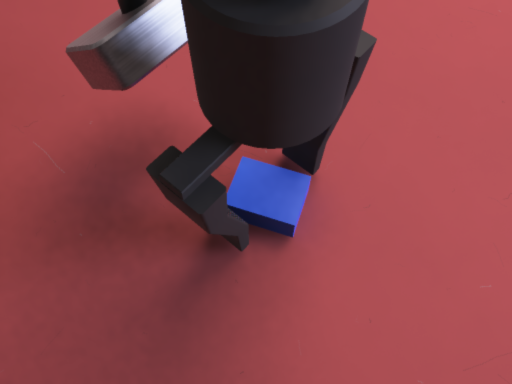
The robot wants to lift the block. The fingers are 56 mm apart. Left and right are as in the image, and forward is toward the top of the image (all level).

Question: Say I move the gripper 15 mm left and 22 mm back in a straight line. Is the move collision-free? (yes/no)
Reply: no
